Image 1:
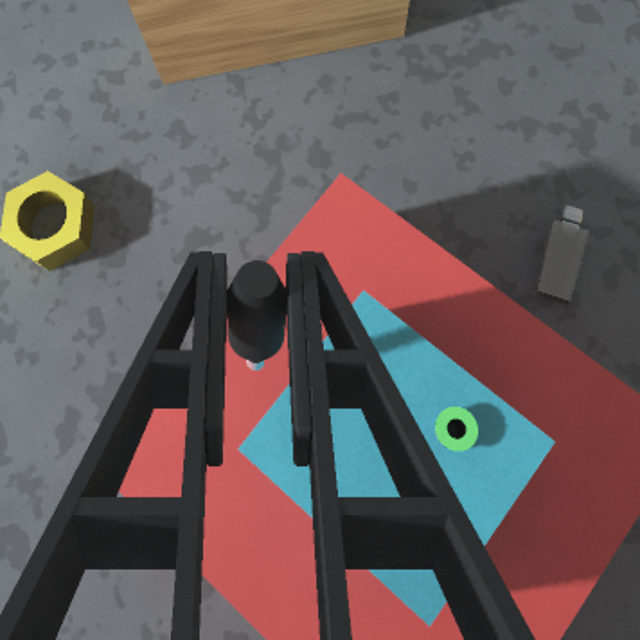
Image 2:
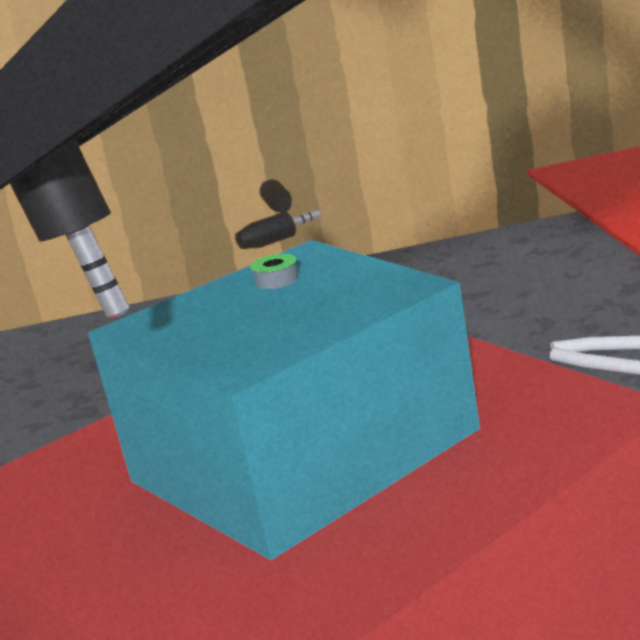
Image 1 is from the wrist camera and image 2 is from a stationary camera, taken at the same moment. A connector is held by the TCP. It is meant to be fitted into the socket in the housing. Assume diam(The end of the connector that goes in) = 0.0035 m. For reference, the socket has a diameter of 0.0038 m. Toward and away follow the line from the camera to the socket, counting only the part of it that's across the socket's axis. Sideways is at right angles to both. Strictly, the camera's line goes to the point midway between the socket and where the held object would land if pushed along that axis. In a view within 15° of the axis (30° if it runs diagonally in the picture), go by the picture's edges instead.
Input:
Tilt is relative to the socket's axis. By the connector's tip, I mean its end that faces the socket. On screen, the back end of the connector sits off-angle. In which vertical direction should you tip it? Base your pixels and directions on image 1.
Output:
Down

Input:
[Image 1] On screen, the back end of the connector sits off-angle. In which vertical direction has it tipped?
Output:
Up

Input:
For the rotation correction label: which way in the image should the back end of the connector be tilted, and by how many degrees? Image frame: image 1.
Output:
Left, 5°

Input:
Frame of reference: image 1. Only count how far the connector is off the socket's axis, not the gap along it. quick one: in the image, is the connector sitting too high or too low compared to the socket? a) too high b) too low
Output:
a
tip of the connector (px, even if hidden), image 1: (255,362)
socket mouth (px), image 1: (456,428)
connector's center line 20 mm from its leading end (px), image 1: (256,319)
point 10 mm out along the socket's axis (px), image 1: (463,425)
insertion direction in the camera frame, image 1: [0.10, 0.39, 0.92]
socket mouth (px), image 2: (273,262)
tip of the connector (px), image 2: (119,314)
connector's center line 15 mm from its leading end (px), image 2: (72,220)
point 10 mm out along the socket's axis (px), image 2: (262,210)
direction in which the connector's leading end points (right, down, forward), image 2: [0.32, 0.90, 0.31]
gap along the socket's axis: 9.0 mm
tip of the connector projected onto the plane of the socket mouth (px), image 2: (134,368)
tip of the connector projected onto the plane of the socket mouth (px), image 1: (259,368)
